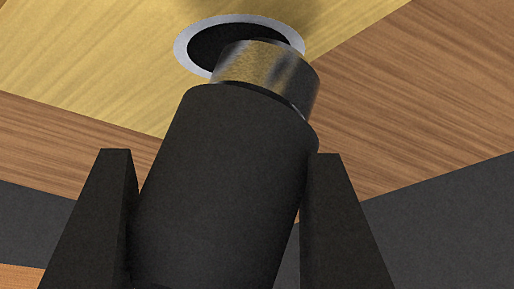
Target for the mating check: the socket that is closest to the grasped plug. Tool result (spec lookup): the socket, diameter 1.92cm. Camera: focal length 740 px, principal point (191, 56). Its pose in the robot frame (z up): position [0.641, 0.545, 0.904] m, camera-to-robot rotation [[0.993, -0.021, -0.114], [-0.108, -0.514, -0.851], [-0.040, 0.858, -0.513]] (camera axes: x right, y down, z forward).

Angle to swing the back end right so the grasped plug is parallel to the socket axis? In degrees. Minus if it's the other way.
19

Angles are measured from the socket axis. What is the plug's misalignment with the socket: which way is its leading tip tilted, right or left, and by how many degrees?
Right, 19 degrees

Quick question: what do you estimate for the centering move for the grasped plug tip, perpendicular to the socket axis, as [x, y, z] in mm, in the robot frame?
[-6.5, -0.5, 0.0]

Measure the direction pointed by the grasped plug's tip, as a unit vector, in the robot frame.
[0.33, -0.03, -0.94]

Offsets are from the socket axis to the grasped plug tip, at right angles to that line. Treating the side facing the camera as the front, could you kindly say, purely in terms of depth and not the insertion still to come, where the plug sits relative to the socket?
In front of it

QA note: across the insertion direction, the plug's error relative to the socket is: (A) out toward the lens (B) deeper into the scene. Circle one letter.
A

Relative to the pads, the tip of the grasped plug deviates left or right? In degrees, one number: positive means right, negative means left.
19

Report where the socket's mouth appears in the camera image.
(238, 50)

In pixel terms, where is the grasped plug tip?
(274, 59)

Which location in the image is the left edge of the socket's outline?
(187, 51)

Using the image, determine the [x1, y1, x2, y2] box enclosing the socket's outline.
[186, 22, 291, 76]

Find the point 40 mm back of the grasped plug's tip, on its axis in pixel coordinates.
(194, 266)

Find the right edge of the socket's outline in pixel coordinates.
(291, 50)

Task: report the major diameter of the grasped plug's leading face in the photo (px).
72 px

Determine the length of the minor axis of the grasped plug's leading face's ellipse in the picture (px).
37 px

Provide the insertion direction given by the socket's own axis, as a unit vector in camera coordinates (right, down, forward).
[0.04, -0.86, 0.51]

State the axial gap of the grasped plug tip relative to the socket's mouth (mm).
2 mm

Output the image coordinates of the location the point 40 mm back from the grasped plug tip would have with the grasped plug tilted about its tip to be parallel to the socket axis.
(279, 284)

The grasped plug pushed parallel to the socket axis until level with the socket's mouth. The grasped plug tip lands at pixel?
(274, 48)
